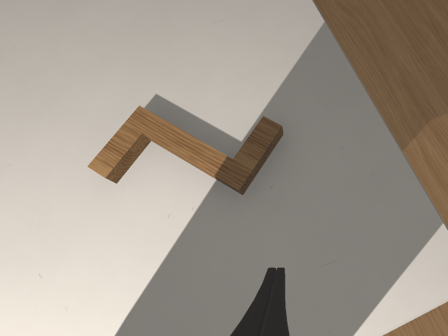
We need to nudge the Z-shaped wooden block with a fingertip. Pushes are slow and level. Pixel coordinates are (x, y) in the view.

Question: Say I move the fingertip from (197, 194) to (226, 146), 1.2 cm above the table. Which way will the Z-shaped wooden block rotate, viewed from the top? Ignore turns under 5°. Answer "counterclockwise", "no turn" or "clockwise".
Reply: counterclockwise

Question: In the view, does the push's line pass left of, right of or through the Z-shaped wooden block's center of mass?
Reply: Right of it

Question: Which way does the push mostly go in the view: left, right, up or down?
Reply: up
